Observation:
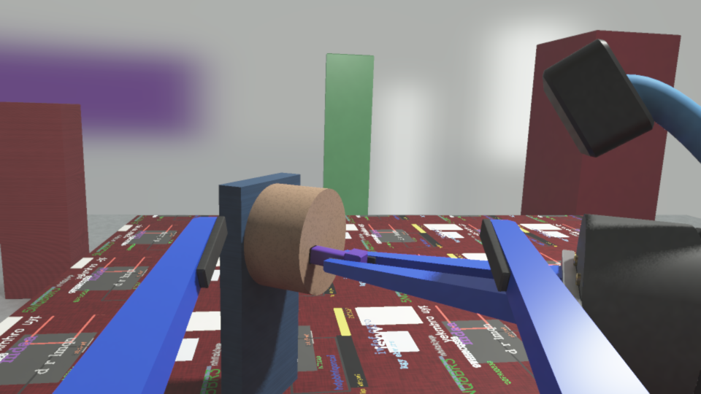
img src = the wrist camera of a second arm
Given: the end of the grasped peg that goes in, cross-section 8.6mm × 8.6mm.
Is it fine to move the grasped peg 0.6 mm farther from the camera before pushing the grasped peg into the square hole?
No. That move goes the wrong way. Tilt the grasped peg's rear end 3° up in the image, pivoting on its tip. Turn it 3° counterclockwise, as seen from its rear end. Move the grasped peg 0.6 mm closer to the camera. Then slide it straight in.
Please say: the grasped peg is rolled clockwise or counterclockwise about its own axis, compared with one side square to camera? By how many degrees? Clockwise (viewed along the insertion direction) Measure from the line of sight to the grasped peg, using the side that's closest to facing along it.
Hard to tell from this view: probably between 0° and 29° counterclockwise. A closer look or another angle would help.
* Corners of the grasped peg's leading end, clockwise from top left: [311, 248], [318, 245], [317, 260], [309, 264]
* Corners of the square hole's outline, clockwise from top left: [309, 248], [317, 244], [316, 260], [308, 265]
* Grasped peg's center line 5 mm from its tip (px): [322, 256]
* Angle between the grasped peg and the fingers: 3°
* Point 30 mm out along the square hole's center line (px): [365, 263]
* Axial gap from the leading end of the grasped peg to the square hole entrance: 0.4 mm
